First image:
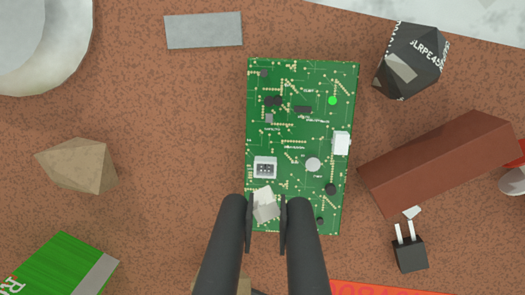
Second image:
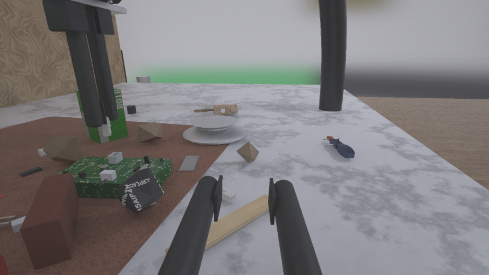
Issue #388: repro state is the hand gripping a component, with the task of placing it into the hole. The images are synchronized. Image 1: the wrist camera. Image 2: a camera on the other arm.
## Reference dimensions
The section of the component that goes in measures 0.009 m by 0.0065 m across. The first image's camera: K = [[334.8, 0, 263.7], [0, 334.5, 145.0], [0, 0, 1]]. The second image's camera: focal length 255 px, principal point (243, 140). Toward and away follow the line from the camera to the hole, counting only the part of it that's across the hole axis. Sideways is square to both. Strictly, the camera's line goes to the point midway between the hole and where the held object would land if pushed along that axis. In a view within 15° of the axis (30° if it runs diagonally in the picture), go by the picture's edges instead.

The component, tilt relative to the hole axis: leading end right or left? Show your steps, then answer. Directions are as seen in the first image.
Leading end at (263, 194)
10 mm back along its center line: (265, 204)
If it were straight, that would be at (262, 204)
The difference has a component of 2.9 px right
At about 2.32 px/mm, that's 2.9 / 2.32 = 1.2 mm
Its tail end leans asin(1.2 / 10) = 7° that way, so its leading end points left
Answer: left
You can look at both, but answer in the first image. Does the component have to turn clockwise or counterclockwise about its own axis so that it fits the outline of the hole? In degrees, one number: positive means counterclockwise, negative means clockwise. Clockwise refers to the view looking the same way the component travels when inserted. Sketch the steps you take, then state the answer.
Across its leading end, its midline runs from (254, 198) to (271, 190)
Matched to the hole, that would run from (253, 194) to (272, 194)
So it's rolled about 27° counterclockwise
Answer: -27
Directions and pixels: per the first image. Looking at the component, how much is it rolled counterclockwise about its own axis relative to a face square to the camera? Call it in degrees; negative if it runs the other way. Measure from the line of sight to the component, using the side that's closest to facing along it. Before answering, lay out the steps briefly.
Across its leading end, its midline runs from (254, 198) to (271, 190)
Square to the camera, that would run from (253, 196) to (272, 192)
So it's rolled about 14° counterclockwise
Answer: 14
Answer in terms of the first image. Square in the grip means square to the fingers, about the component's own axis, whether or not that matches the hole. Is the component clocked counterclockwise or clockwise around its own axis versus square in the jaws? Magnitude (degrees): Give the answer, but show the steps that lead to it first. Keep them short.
Across its leading end, its midline runs from (254, 198) to (271, 190)
Square in the fingers, that would run from (253, 194) to (272, 194)
So it's rolled about 27° counterclockwise
Answer: 27 deg counterclockwise
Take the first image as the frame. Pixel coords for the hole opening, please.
(265, 169)
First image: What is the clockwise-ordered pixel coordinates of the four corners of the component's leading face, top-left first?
(251, 192), (269, 184), (274, 195), (257, 203)
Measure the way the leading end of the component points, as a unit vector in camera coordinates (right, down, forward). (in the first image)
[-0.10, -0.30, 0.95]
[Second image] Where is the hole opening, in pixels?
(114, 154)
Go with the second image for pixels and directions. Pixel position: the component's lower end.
(107, 134)
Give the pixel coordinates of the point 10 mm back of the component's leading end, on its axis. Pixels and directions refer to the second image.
(105, 125)
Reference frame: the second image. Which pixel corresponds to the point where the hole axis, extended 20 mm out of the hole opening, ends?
(111, 136)
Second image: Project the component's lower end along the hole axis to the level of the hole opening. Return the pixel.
(111, 154)
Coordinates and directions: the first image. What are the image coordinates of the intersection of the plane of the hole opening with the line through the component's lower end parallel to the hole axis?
(264, 176)
